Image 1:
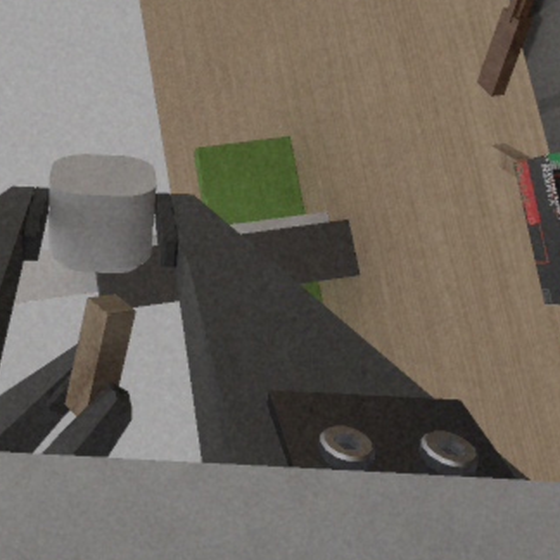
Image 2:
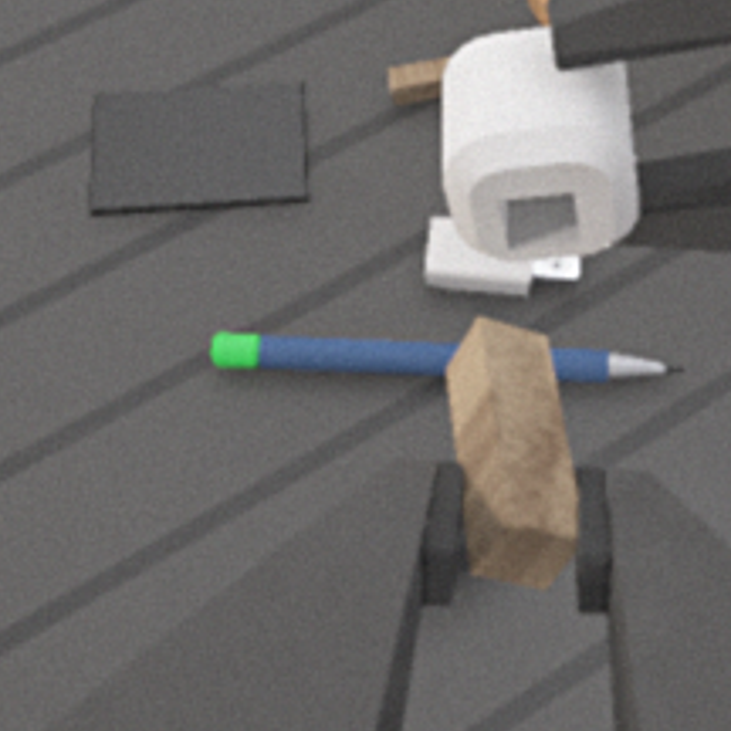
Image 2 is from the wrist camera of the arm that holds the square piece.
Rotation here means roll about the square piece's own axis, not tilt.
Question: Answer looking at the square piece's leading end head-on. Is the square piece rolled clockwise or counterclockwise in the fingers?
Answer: Counterclockwise
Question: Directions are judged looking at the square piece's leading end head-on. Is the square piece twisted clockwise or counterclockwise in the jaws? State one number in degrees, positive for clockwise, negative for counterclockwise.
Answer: -24.9
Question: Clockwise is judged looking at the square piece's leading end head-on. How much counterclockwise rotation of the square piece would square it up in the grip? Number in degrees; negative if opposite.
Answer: -24.9
